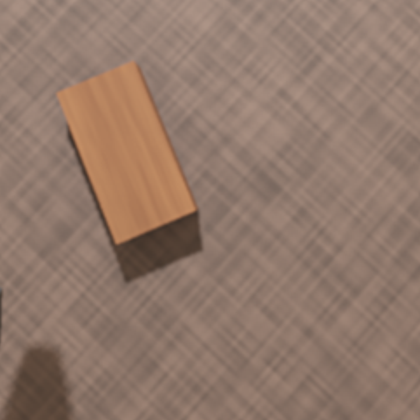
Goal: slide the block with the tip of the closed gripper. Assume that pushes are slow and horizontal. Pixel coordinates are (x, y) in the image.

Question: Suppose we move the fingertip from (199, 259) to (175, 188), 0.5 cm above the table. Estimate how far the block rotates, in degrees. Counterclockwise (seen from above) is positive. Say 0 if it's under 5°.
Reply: 8
